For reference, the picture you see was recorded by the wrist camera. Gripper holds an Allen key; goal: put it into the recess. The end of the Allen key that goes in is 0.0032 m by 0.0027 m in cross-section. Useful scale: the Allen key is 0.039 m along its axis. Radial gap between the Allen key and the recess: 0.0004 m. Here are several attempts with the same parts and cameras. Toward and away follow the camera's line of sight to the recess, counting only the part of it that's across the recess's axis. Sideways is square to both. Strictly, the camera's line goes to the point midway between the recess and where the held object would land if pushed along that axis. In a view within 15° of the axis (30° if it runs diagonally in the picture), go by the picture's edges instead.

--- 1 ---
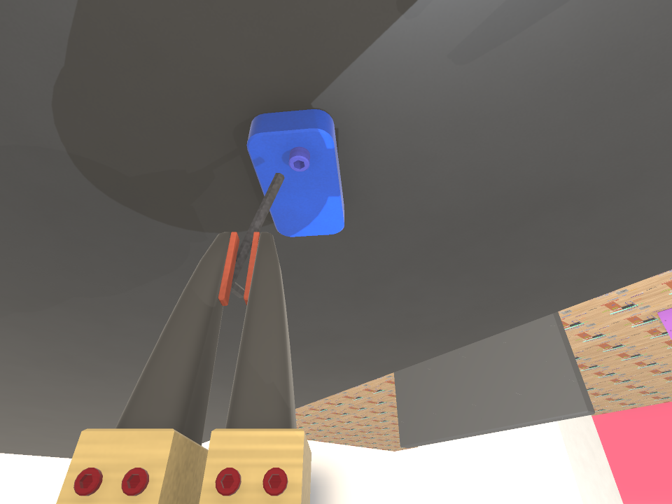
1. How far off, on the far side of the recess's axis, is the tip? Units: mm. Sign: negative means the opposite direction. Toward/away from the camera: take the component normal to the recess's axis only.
-1.4
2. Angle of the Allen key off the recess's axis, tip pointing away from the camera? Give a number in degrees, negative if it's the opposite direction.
-21
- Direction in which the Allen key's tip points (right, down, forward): [0.36, -0.89, 0.28]

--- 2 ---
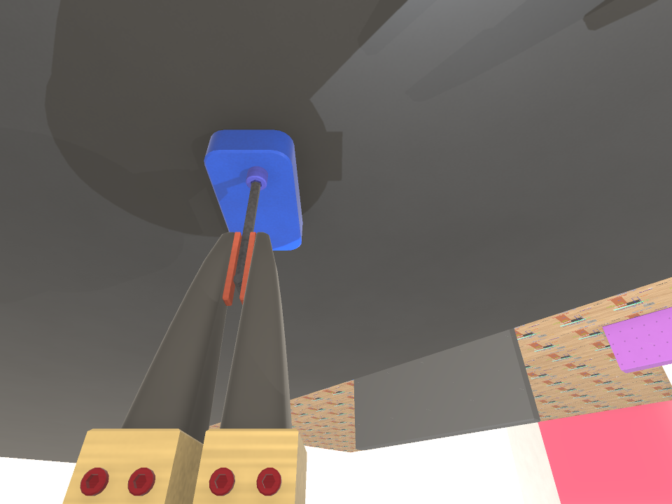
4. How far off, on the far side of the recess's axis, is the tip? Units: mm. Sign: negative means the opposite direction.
0.0
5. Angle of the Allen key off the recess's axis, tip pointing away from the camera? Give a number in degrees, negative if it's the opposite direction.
0
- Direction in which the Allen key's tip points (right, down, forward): [0.00, -0.81, 0.58]

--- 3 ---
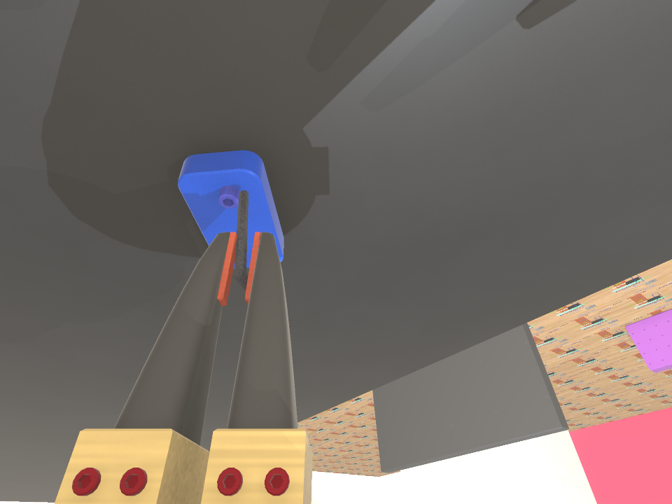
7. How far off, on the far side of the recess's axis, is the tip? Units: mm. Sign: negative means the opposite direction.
-5.9
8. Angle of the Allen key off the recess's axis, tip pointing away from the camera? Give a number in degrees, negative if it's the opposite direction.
8
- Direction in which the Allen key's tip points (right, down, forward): [-0.14, -0.70, 0.70]

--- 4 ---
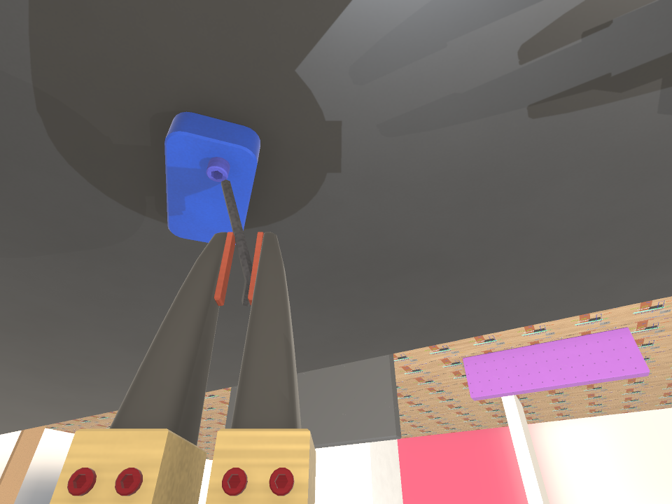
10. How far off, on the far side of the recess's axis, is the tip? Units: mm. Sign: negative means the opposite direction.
0.2
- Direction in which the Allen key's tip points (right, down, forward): [-0.32, -0.82, 0.47]

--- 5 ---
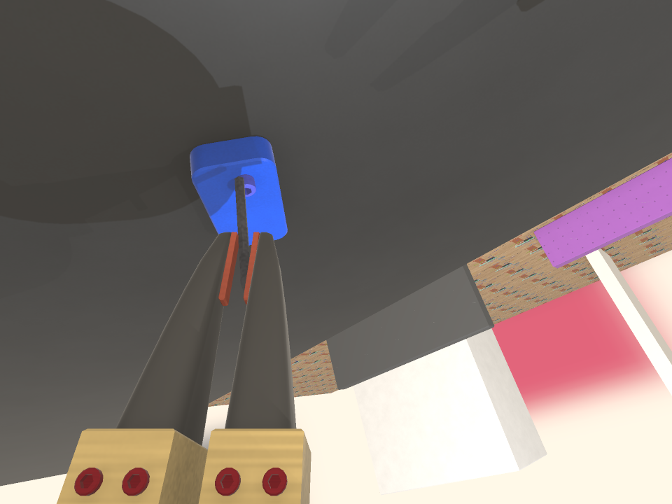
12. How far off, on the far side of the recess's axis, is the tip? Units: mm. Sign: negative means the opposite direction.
-10.0
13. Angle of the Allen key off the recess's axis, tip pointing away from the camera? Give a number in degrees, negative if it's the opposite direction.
0
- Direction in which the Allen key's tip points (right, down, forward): [-0.17, -0.87, 0.46]

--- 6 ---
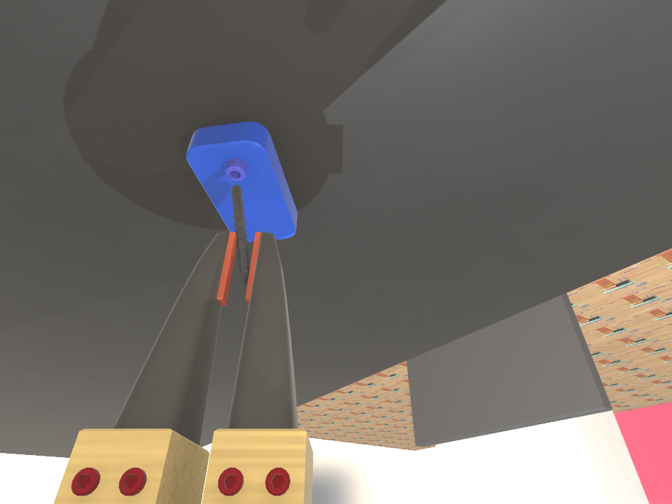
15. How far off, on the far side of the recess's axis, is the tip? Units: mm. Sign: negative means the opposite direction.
-2.5
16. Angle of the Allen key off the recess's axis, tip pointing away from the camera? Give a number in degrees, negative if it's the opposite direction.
7
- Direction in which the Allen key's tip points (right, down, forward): [-0.22, -0.77, 0.60]
